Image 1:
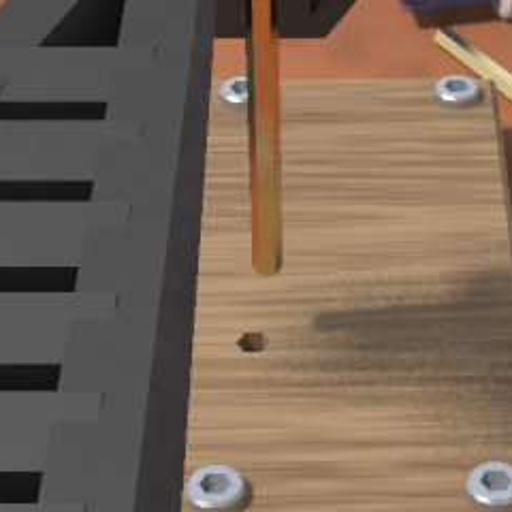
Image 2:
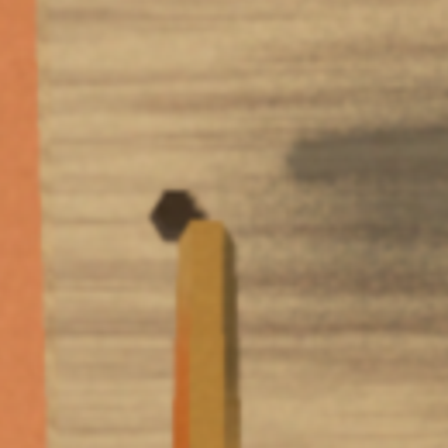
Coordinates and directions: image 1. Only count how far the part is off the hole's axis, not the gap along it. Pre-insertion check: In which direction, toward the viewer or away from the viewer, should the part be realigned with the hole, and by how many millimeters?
Toward the viewer, 1 mm

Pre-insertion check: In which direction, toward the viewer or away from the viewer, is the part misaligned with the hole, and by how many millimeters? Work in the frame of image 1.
Away from the viewer, 1 mm

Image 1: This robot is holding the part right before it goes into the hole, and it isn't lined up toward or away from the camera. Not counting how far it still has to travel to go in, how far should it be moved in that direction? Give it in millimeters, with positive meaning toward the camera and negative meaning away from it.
+1 mm

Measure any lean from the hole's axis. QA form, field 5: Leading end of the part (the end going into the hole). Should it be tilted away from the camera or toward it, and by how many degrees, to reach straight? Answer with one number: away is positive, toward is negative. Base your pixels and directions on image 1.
-9°

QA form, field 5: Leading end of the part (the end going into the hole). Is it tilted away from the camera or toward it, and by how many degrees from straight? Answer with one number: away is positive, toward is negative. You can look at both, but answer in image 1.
9°

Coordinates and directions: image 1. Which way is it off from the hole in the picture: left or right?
Right

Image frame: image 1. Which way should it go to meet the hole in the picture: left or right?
Left
